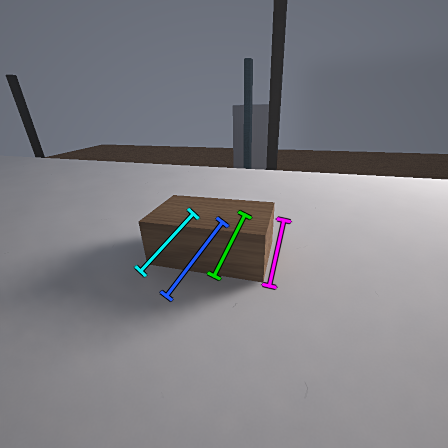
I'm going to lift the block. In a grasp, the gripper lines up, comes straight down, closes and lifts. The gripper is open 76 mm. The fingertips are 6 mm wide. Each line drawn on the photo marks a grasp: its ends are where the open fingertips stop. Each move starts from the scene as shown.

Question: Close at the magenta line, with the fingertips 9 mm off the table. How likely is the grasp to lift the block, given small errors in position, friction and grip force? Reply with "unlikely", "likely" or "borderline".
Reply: unlikely

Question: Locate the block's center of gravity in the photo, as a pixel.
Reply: (212, 232)

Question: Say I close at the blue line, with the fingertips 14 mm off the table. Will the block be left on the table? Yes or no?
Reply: Yes
